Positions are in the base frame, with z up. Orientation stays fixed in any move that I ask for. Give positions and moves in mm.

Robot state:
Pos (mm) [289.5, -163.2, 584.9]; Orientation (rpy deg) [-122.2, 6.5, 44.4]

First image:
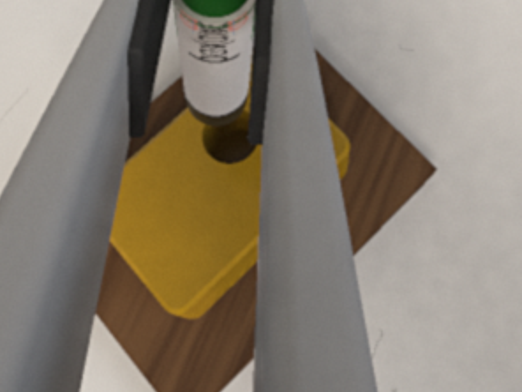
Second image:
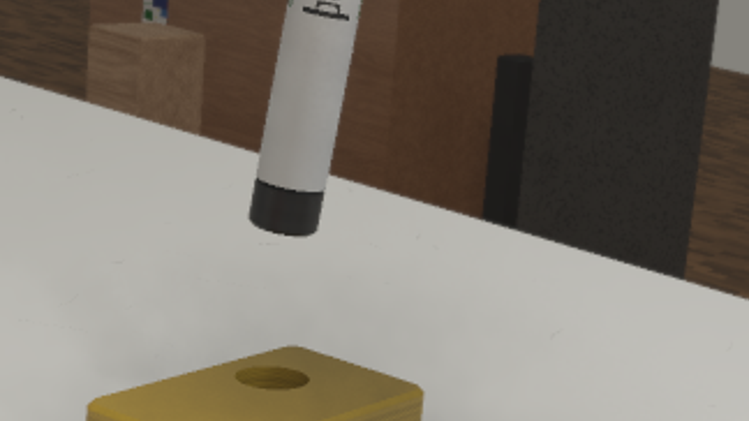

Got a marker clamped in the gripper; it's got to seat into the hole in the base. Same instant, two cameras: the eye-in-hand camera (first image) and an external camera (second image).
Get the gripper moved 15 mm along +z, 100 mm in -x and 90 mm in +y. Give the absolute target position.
[189.5, -73.2, 599.9]
